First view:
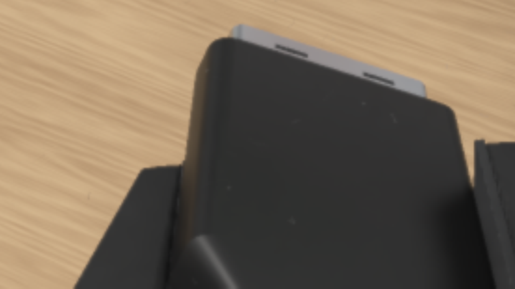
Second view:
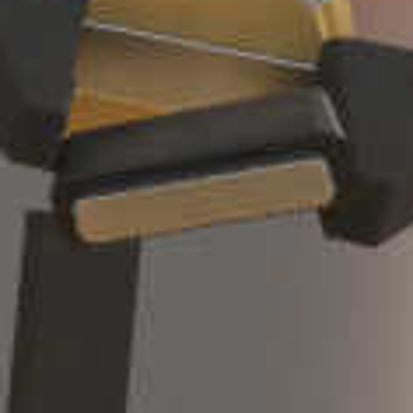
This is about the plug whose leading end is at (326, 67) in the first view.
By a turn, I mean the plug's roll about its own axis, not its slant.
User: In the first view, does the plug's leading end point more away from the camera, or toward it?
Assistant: away
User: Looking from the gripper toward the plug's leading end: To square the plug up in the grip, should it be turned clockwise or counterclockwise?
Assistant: counterclockwise
